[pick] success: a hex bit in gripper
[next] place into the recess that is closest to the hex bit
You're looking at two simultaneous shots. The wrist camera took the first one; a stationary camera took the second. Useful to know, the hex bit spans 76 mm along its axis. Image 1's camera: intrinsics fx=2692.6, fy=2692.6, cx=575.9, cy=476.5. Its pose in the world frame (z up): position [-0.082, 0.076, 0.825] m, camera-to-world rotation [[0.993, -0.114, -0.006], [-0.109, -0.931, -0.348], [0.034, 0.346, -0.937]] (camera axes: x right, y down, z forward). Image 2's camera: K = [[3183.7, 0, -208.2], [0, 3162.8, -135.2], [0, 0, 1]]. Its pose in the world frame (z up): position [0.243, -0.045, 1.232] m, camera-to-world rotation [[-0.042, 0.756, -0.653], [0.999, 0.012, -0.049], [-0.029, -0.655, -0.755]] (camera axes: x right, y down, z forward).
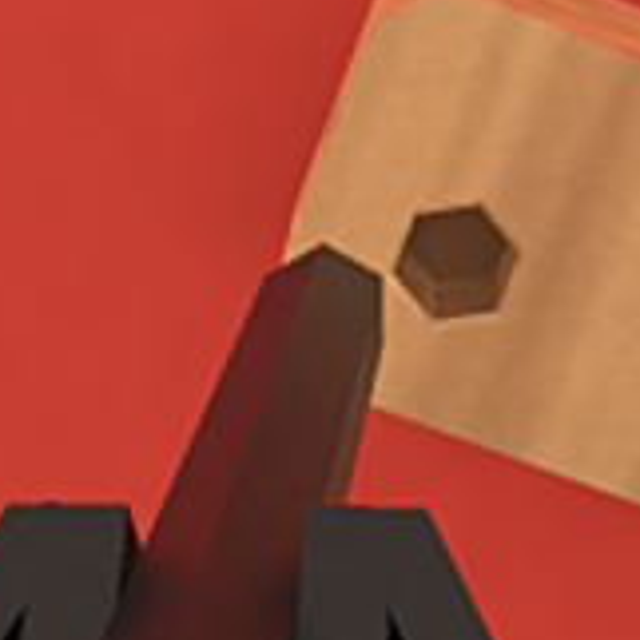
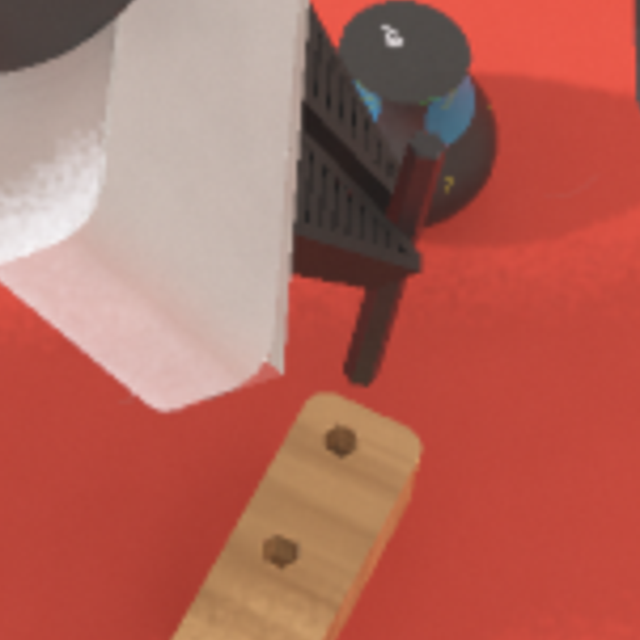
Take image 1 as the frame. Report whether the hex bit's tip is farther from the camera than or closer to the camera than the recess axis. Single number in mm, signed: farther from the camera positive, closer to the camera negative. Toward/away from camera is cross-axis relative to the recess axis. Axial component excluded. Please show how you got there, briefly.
Image 1: tip at (325, 306), recess at (455, 265)
Image 2: tip at (359, 374), recess at (341, 440)
Let g be the gap along the axis, d the offset away from image 1's camera, and s the offset to the right in image 1
s ≈ -6.8 mm
In image 1 it looks 2.4 mm out along the axis: 0.27 g + 0.96 d + 0.08 s = 2.4
In image 2 it looks 13.4 mm out along the axis: 0.52 g - 0.85 s = 13.4
Solving: g = 14.7 mm, d = -1.1 mm
=> -1.1

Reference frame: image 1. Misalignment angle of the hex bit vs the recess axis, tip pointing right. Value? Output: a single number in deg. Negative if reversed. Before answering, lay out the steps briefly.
Tip at (325, 306)
30 mm back along its center line: (268, 477)
If it were straight, that would be at (287, 513)
The difference has a component of 22.4 px left
At about 24.12 px/mm, that's 22.4 / 24.12 = 0.9 mm
Its back end leans asin(0.9 / 30) = 2° that way, so its tip points right
=> 2

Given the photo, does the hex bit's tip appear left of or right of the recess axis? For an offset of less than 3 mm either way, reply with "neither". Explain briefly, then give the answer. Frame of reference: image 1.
Tip at (325, 306), recess at (455, 265)
Gap along the axis ≈ 14.6 mm
Pushed straight in, it lands at (339, 233)
Its miss has a component of 119.2 px left
Scale that way ≈ 17.45 px/mm
Offset = 119.2 / 17.45 = 6.8 mm
=> Left

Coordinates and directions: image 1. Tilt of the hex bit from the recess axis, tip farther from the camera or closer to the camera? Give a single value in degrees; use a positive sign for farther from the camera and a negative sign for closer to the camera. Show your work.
If it were straight, the hex bit would be seen about 17° from end-on
It's seen about 14° from end-on
Its back end leans 17 - 14 = 3° closer to the camera, so its tip points farther from the camera
=> 3

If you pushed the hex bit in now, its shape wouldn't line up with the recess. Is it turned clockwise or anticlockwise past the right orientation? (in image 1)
It's turned anticlockwise past it.

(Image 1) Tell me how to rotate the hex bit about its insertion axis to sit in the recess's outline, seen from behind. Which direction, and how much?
Clockwise, 22 degrees

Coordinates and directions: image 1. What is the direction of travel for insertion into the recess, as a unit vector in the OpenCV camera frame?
[-0.03, -0.35, 0.94]

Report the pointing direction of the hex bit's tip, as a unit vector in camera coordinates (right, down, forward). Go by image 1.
[-0.01, -0.30, 0.96]

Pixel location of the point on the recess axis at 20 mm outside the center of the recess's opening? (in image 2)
(351, 387)

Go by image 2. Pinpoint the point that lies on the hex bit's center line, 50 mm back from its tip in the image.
(403, 227)

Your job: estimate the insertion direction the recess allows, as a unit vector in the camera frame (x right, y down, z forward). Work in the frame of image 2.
[0.03, 0.65, 0.76]

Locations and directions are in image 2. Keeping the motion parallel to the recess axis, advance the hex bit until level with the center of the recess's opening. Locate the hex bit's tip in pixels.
(352, 412)
